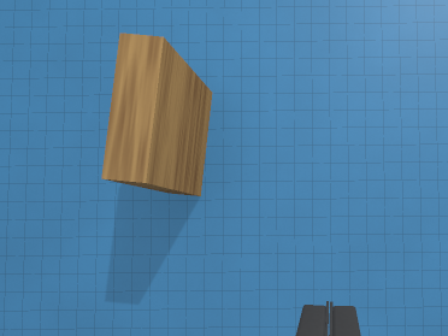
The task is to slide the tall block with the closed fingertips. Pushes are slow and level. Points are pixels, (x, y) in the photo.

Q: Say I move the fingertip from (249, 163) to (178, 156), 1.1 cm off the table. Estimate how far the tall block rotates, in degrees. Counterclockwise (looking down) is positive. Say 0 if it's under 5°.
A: -35

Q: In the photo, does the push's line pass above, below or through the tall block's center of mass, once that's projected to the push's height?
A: Below it

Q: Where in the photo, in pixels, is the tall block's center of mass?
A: (166, 127)
